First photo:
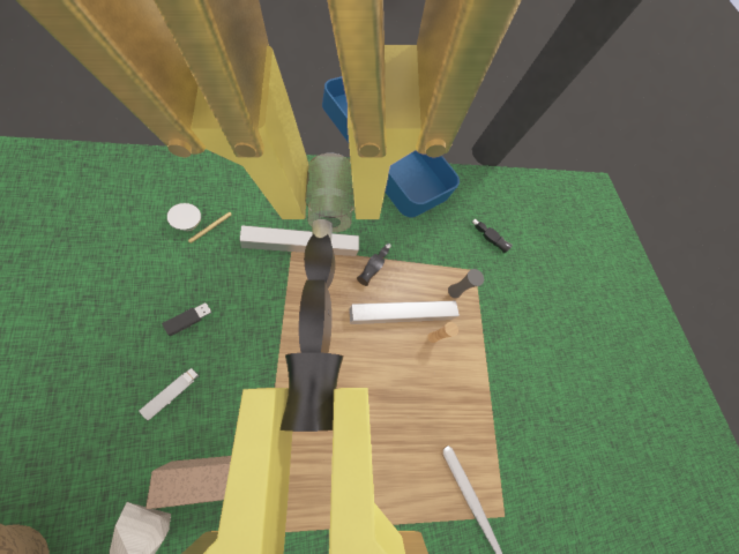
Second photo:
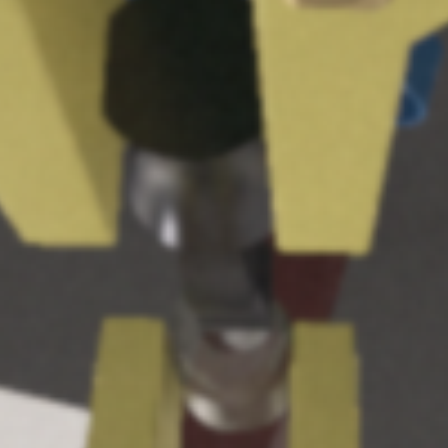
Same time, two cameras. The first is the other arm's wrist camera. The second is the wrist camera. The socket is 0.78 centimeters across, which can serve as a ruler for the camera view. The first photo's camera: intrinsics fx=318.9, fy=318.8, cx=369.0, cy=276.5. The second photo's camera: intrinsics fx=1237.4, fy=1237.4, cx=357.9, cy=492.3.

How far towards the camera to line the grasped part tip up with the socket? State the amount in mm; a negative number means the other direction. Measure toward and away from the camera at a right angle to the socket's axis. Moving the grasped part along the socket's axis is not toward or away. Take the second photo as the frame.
-0.8
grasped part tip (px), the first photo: [322, 223]
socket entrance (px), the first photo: [329, 222]
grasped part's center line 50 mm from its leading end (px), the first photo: [313, 371]
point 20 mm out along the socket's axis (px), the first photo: [327, 275]
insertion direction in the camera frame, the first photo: [0.00, -0.94, 0.35]
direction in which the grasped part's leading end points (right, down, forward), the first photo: [0.00, -0.94, 0.35]
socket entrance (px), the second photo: [227, 325]
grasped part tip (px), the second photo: [244, 325]
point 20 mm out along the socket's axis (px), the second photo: [213, 270]
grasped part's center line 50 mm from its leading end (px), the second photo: [208, 152]
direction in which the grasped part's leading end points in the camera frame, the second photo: [-0.02, 0.21, 0.98]
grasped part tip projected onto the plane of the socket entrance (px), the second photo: [244, 327]
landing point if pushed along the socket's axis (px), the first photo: [322, 222]
